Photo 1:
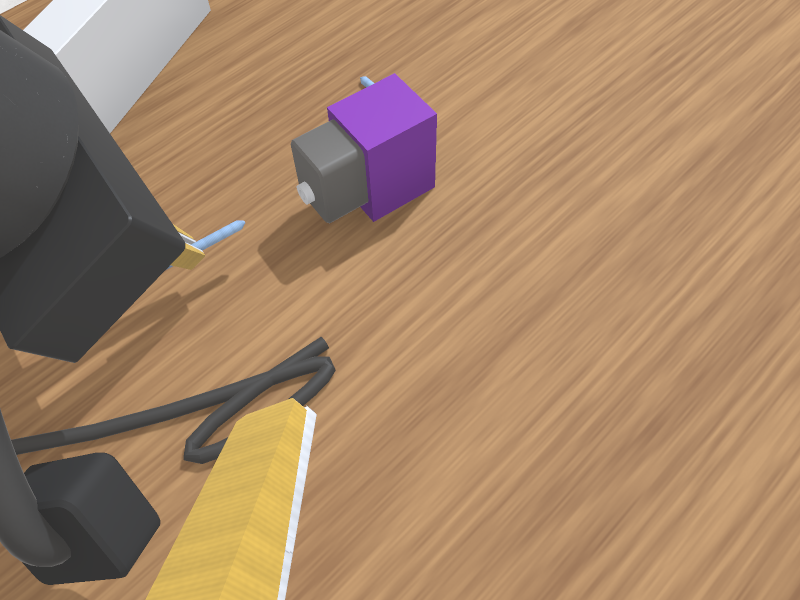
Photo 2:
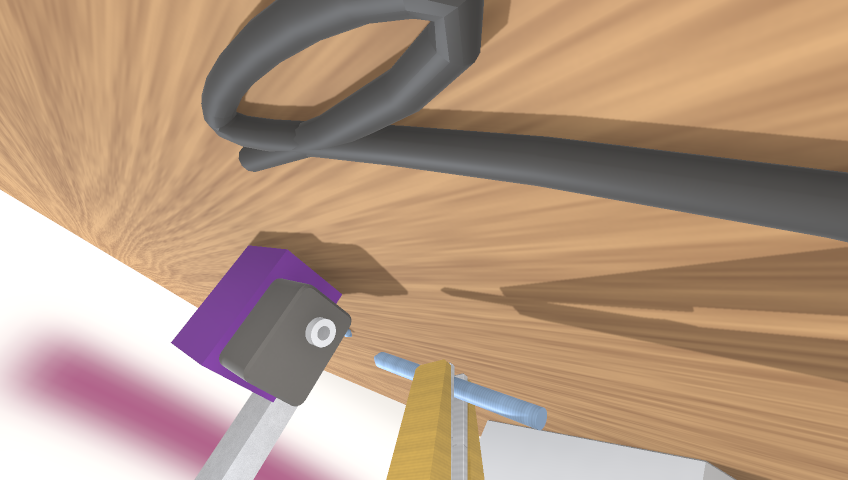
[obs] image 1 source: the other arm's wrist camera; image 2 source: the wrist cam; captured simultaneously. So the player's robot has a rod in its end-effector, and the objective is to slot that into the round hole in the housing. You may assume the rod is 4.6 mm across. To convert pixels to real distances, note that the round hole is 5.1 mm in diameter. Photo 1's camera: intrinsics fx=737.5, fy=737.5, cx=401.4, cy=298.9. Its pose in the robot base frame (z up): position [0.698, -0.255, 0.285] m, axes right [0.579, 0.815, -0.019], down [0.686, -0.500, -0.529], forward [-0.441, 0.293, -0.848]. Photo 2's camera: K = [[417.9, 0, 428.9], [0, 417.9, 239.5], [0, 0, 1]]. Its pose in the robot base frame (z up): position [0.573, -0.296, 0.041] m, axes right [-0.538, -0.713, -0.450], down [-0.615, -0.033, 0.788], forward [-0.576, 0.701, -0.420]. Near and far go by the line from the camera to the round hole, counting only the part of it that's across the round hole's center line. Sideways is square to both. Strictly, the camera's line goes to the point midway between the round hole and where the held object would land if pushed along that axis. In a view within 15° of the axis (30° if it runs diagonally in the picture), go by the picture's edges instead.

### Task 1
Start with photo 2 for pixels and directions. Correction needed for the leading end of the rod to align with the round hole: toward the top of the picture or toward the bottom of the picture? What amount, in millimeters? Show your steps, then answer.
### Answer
Leading end at x=375, y=357, round hole at x=323, y=333
Gap along the axis ≈ 29.6 mm
Pushed straight in, it lands at x=322, y=338
Its miss has a component of 4.9 px toward the bottom of the picture
Scale that way ≈ 2.98 px/mm
Offset = 4.9 / 2.98 = 1.6 mm
Answer: Up, 1.6 mm
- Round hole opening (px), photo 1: x=302, y=195
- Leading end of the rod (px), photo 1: x=244, y=221
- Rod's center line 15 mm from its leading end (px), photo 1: x=215, y=237
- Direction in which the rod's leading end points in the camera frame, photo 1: [0.82, -0.50, 0.29]
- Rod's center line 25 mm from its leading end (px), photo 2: x=435, y=379
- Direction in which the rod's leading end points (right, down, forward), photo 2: [-0.71, -0.03, 0.70]
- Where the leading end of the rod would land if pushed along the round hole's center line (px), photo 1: x=301, y=191
